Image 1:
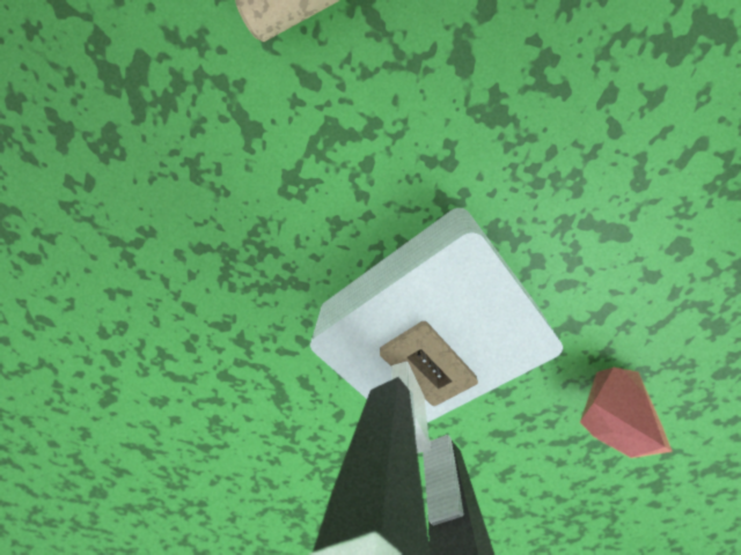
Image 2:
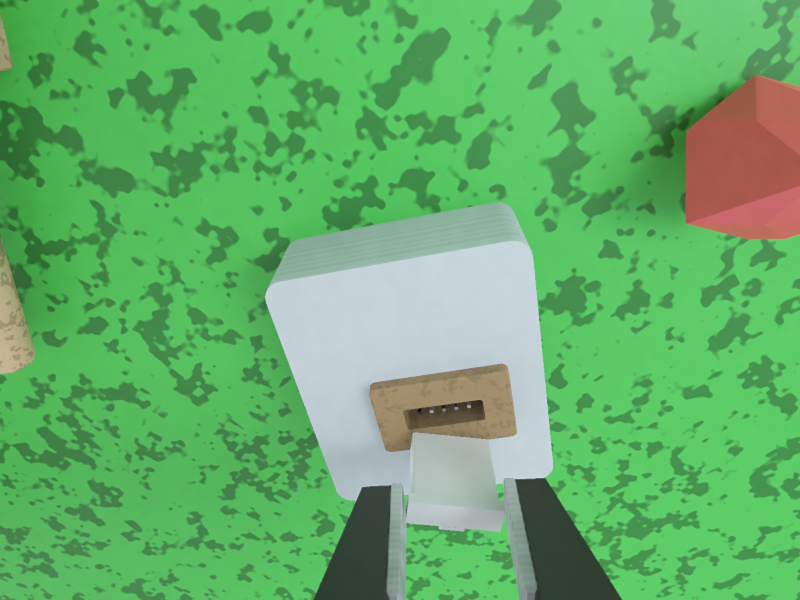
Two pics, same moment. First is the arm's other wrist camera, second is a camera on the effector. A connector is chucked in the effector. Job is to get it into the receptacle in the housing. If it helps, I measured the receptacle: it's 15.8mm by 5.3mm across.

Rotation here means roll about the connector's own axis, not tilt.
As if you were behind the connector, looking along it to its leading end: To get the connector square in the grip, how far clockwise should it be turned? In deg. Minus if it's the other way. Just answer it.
-11.7
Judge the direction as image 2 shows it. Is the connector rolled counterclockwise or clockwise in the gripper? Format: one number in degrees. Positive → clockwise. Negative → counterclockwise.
11.7
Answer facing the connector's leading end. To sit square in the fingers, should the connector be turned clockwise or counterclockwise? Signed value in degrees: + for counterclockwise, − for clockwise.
-11.7
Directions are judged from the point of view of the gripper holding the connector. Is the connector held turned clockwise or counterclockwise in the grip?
Clockwise
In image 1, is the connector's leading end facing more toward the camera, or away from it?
Away
